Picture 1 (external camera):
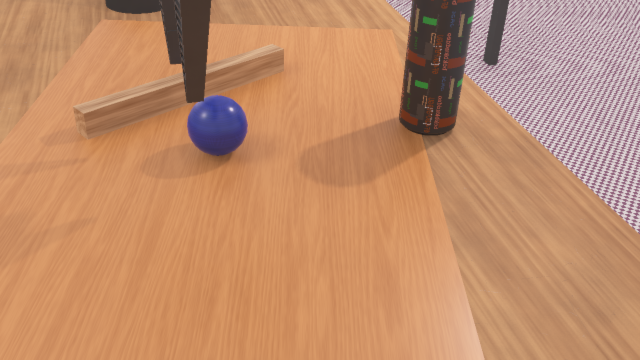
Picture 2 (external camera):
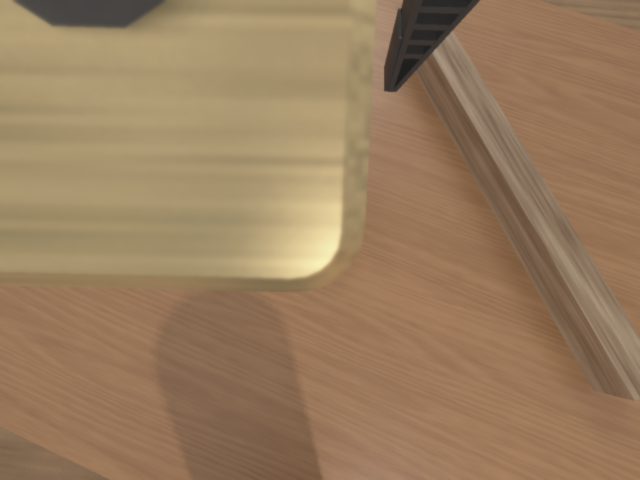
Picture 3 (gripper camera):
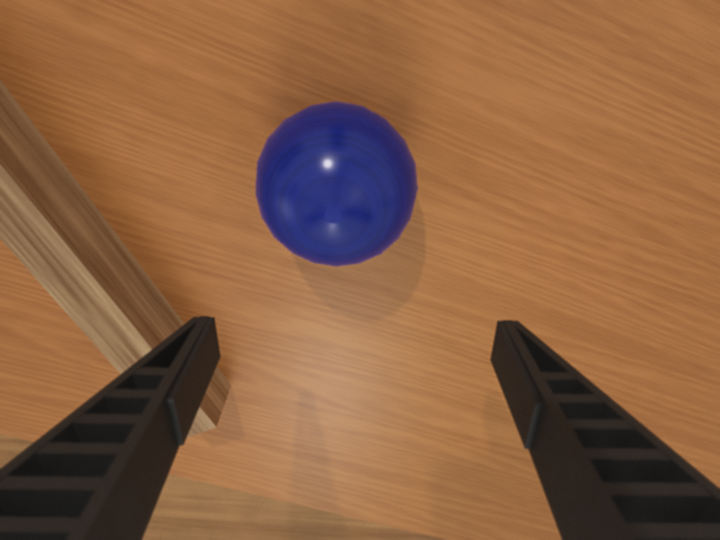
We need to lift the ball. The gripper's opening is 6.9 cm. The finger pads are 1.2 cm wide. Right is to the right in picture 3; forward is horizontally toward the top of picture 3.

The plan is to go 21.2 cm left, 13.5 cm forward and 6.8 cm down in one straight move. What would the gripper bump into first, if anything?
The bar
